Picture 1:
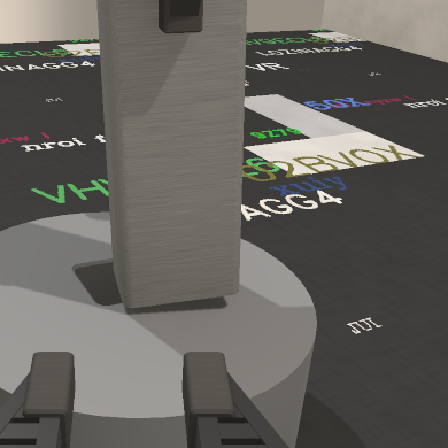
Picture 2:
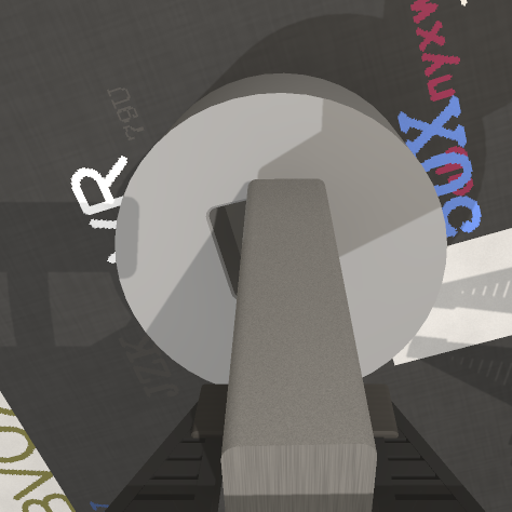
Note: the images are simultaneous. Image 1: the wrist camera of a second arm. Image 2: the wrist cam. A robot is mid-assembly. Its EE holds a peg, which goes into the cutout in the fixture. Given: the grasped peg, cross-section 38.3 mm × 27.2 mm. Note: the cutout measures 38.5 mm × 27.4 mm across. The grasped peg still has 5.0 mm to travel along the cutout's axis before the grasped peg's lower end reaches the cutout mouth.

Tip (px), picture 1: (174, 279)
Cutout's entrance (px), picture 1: (136, 275)
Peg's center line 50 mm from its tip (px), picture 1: (171, 139)
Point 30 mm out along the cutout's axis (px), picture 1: (142, 197)
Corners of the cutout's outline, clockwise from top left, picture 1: (71, 266), (168, 250), (204, 286), (100, 305)
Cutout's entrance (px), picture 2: (256, 248)
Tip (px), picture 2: (286, 228)
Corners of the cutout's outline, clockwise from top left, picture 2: (206, 210), (278, 193), (304, 284), (236, 300)
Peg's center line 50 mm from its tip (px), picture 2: (290, 307)
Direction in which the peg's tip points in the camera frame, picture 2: [-0.03, -0.49, 0.87]
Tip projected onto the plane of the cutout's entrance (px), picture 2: (286, 223)
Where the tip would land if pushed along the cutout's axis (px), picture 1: (173, 291)
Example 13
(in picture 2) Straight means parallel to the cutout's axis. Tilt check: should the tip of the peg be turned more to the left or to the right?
right
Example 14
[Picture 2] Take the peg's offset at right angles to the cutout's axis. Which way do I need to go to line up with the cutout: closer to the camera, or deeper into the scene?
Deeper into the scene.
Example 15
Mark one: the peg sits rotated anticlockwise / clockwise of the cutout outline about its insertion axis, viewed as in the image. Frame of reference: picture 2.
clockwise
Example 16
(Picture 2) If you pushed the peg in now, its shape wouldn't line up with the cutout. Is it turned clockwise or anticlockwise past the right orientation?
It's turned clockwise past it.
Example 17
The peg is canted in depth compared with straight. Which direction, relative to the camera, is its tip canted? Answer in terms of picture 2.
Toward the camera
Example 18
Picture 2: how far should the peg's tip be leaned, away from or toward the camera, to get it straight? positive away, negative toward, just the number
+6°
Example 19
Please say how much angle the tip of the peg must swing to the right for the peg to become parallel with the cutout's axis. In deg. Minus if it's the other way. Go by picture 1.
-5
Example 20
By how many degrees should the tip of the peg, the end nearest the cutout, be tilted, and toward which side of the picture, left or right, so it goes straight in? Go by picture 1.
5° to the left
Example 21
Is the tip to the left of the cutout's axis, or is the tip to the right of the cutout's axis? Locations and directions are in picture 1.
Right
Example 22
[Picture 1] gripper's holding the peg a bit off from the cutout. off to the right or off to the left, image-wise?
to the right
